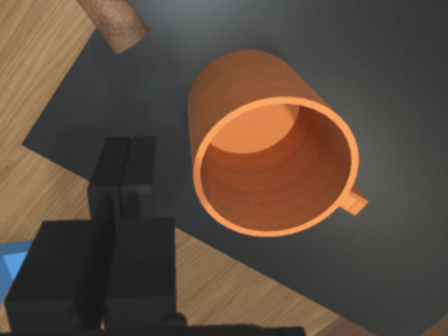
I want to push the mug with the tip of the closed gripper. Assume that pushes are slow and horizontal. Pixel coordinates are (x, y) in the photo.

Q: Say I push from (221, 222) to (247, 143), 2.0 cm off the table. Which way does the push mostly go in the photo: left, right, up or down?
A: up

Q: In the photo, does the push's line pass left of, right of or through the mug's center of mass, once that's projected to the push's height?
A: Through it

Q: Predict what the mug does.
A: It slides along with almost no turn.
